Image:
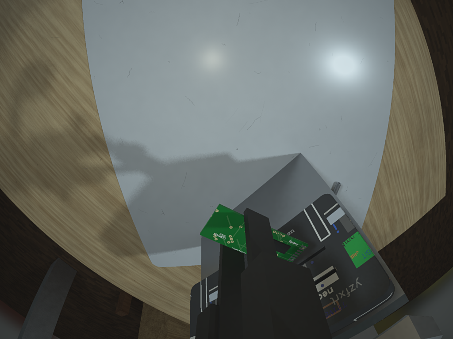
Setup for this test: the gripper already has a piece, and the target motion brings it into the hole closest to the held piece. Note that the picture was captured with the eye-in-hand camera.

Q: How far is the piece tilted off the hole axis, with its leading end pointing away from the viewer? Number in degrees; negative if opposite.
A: -13
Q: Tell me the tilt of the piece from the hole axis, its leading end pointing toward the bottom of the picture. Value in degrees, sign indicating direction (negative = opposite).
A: -12
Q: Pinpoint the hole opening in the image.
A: (310, 257)
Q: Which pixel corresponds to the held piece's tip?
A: (296, 256)
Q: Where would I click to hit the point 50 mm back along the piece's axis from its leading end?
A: (222, 226)
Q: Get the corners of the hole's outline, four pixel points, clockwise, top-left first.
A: (295, 265), (323, 246), (325, 248), (296, 268)
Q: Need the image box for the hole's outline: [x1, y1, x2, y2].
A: [295, 246, 325, 268]
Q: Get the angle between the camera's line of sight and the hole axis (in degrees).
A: 37 deg
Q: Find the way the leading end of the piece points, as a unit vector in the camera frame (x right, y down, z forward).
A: [0.87, 0.46, 0.20]
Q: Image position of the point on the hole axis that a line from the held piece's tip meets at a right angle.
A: (300, 250)
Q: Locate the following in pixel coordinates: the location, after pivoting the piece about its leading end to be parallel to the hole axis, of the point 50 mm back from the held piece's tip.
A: (240, 215)
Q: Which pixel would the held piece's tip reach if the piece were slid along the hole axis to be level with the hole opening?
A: (306, 263)
